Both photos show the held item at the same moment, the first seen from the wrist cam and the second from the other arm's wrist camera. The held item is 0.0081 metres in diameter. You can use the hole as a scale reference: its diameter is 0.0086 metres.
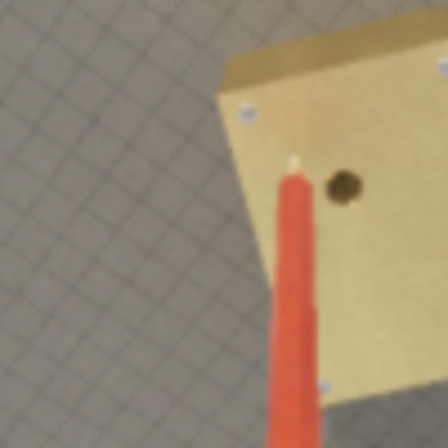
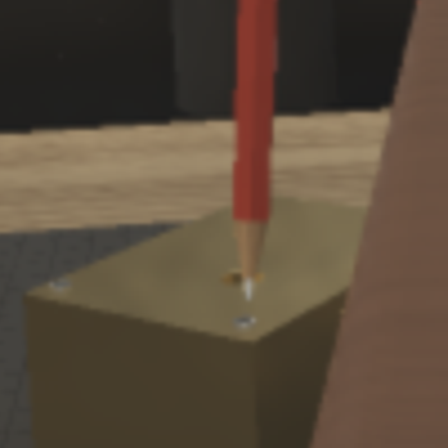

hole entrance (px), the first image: [343, 188]
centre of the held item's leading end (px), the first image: [295, 157]
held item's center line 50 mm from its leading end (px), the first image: [294, 271]
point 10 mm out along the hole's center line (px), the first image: [345, 204]
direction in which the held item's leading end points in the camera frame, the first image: [-0.01, -0.48, 0.88]
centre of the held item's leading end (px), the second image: [248, 298]
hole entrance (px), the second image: [241, 277]
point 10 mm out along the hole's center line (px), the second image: [238, 229]
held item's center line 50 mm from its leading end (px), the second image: [256, 38]
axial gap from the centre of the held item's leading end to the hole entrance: 0 mm
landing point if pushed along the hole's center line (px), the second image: [248, 299]
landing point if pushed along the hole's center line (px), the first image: [295, 157]
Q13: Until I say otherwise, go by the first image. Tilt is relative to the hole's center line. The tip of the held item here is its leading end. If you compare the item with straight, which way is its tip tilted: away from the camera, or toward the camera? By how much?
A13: Toward the camera, 7 degrees
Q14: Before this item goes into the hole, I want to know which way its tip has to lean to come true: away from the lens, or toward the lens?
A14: Away from the lens
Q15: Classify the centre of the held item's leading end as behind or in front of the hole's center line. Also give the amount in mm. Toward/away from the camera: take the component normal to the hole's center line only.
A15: in front, 8 mm
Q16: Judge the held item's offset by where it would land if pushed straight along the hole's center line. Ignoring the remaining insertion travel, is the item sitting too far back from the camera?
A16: No.
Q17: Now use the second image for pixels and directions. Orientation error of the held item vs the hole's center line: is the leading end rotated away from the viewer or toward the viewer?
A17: toward
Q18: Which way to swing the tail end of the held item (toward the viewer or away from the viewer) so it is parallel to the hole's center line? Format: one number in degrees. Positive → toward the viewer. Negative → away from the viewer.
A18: 4
